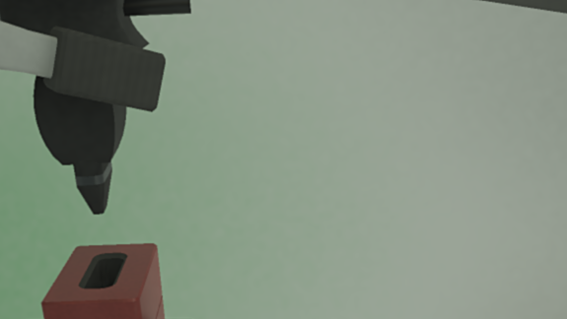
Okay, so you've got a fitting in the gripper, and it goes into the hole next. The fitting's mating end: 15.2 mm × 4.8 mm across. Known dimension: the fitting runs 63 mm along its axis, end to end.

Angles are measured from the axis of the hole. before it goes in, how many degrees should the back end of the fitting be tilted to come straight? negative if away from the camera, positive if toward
+3°
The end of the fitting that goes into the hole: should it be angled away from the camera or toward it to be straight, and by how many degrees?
Away from the camera, 3°
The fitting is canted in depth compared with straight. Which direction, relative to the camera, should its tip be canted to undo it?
Away from the camera
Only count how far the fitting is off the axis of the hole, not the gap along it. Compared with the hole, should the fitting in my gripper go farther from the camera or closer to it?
It should go closer to the camera.
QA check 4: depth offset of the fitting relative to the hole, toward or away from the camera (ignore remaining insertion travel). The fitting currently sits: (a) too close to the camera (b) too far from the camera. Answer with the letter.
b
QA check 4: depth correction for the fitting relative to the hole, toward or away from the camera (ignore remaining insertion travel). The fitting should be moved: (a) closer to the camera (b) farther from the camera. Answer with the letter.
a
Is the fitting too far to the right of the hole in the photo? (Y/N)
Y
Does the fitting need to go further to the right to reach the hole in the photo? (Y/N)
N
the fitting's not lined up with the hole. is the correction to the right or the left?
to the left
